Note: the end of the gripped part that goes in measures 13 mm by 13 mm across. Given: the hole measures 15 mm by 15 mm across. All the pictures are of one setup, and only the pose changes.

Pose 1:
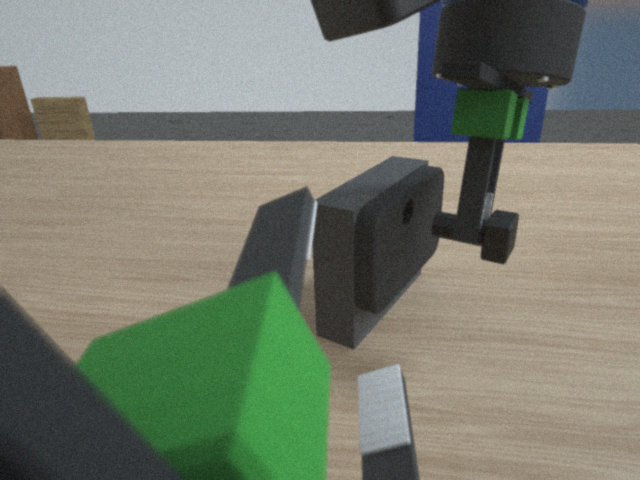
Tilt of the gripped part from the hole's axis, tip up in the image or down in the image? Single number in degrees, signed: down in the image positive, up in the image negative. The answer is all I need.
0

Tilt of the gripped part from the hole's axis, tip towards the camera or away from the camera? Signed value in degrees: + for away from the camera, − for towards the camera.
0

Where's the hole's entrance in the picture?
(408, 213)

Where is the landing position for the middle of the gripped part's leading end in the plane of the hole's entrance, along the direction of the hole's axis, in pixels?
(409, 218)

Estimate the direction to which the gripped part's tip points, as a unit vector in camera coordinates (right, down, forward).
[-0.84, -0.21, 0.51]

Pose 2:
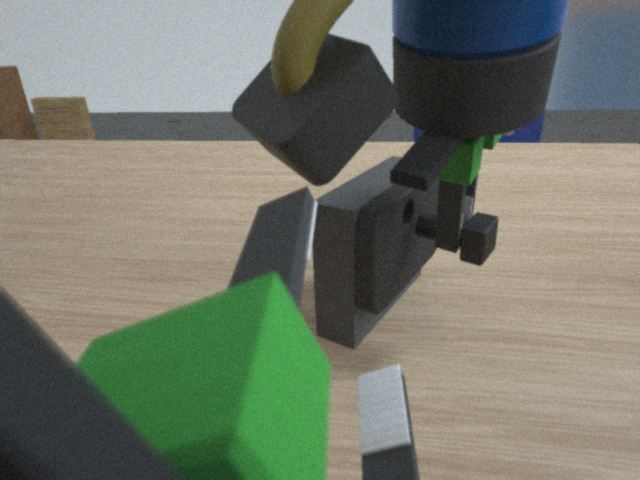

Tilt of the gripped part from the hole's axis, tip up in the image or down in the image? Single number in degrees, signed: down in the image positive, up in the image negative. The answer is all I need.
-2

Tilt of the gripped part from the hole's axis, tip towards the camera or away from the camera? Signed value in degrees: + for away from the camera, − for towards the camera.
+4

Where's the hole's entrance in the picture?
(408, 213)

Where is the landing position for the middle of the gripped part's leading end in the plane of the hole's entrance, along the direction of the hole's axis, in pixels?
(412, 222)

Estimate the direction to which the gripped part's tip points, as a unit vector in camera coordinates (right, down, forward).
[-0.79, -0.25, 0.56]

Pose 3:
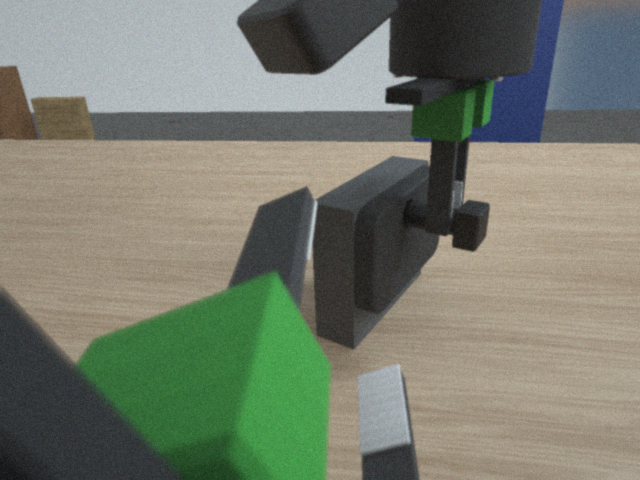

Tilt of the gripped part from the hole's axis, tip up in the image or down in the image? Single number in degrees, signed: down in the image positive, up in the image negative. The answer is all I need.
0

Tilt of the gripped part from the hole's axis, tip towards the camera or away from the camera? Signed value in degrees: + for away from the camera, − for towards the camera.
0

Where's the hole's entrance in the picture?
(408, 213)

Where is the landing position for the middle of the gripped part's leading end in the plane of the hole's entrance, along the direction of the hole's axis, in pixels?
(408, 213)

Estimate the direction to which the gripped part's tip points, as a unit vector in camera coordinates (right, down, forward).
[-0.84, -0.21, 0.51]

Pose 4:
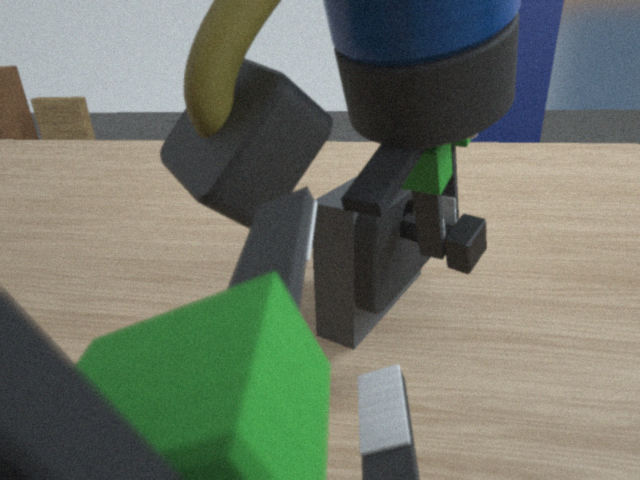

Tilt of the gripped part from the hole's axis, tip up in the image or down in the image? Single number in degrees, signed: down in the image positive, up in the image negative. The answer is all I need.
-4

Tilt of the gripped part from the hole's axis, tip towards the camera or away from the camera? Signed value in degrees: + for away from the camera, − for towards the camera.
+7

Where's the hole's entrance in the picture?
(408, 213)

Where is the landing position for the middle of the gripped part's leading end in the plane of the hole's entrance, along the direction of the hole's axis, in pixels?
(398, 224)

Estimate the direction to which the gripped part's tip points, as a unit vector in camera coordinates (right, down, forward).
[-0.75, -0.28, 0.60]

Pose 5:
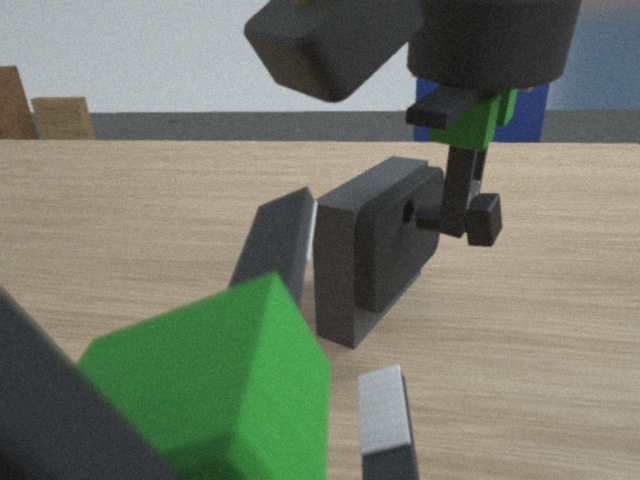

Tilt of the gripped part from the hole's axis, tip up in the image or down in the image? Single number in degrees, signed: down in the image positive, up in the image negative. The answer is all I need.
+9

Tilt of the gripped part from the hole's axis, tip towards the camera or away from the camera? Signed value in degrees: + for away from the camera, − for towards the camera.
+4

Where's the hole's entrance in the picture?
(408, 213)

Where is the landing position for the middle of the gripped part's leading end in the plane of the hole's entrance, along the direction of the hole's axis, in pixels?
(406, 215)

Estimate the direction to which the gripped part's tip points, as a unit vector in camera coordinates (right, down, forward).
[-0.82, -0.05, 0.58]

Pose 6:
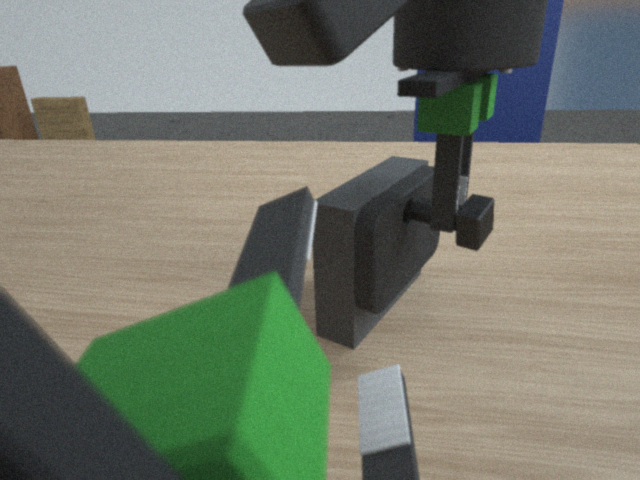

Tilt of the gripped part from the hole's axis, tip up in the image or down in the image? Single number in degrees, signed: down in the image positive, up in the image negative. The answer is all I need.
-2

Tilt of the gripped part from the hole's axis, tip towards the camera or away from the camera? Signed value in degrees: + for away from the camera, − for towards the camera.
+6

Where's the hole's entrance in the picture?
(408, 213)

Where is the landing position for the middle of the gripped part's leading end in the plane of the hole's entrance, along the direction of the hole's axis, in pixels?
(410, 207)

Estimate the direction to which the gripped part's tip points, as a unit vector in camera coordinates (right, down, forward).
[-0.77, -0.25, 0.58]

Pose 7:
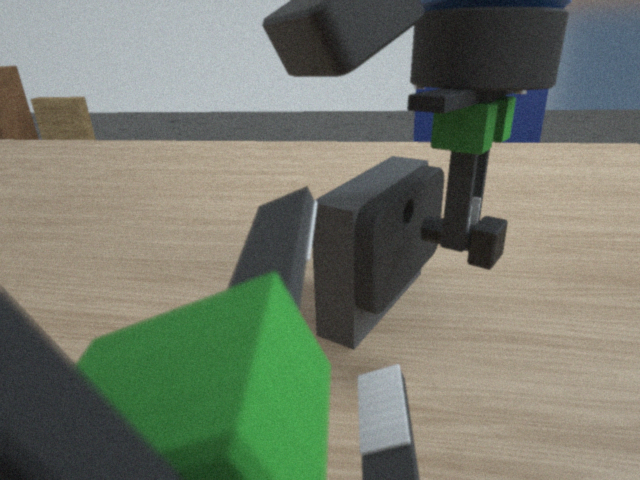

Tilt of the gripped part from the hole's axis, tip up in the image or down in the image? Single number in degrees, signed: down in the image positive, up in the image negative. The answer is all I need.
-1

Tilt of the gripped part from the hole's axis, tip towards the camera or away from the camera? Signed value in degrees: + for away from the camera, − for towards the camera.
+3

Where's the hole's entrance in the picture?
(408, 213)

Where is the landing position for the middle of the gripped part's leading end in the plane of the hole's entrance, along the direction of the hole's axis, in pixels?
(406, 224)

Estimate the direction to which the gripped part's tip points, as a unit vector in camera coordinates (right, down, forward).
[-0.81, -0.23, 0.54]

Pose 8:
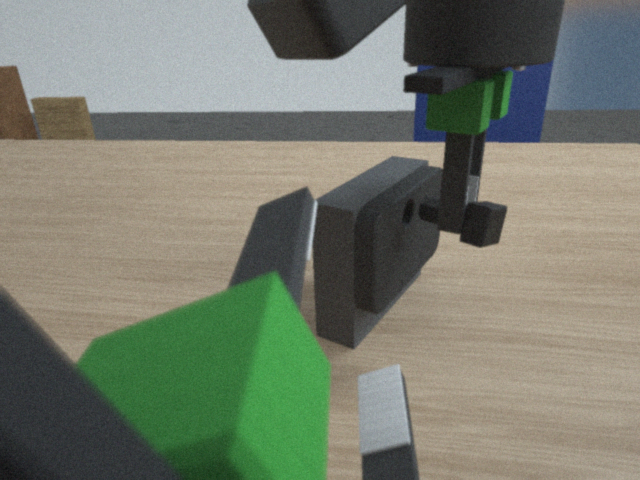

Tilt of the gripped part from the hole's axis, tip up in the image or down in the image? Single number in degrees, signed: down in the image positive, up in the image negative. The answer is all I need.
-5

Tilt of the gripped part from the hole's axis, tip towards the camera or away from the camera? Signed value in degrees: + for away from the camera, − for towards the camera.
+11

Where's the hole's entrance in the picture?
(408, 213)

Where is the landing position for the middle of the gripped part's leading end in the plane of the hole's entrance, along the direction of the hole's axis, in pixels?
(409, 204)

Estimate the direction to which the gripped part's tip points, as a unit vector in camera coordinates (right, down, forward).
[-0.70, -0.28, 0.65]
